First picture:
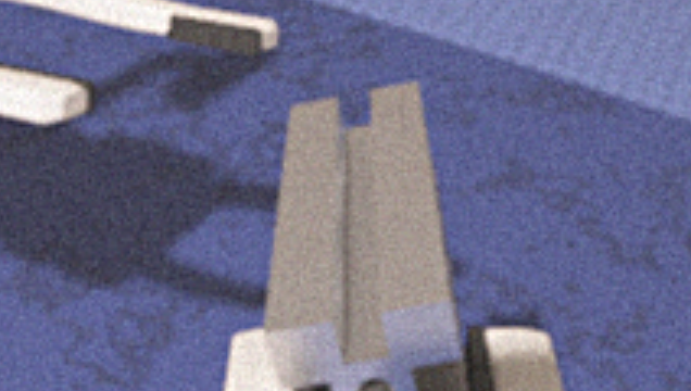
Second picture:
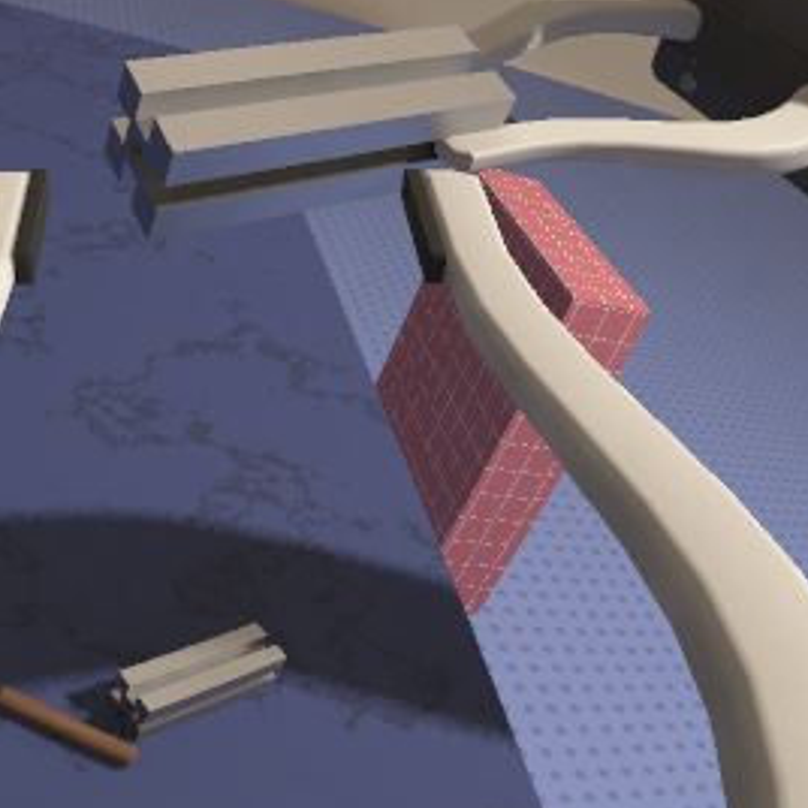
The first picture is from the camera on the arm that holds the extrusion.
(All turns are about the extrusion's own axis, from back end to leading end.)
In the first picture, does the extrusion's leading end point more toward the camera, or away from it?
away
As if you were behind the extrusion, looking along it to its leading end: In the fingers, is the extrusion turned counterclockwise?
yes
